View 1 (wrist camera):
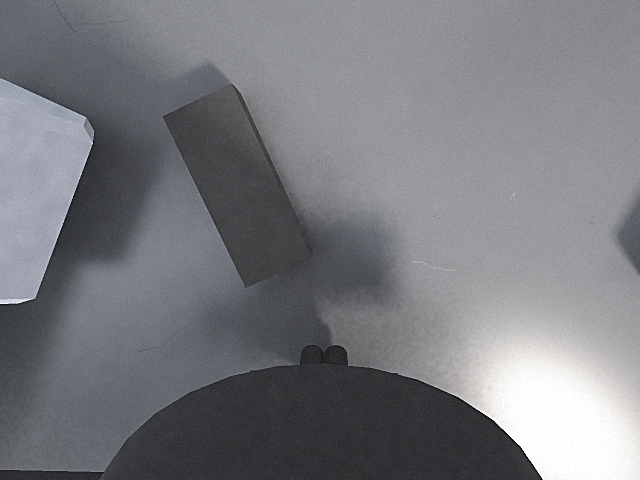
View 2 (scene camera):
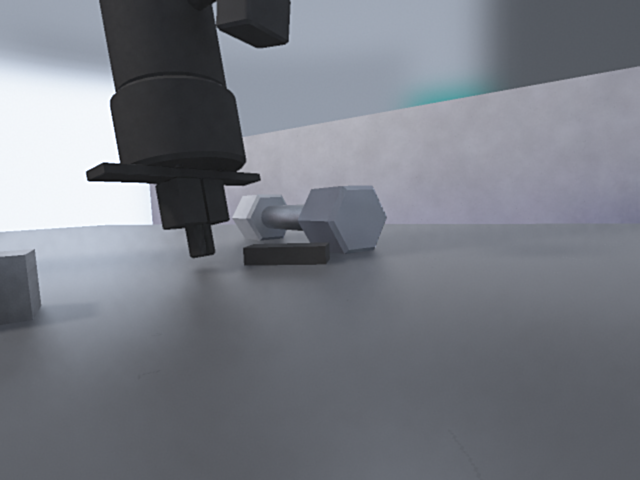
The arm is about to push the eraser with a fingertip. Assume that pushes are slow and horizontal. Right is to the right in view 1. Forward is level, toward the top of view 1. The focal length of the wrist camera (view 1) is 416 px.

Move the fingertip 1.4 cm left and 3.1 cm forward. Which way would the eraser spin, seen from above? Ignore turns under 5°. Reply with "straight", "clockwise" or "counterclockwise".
straight
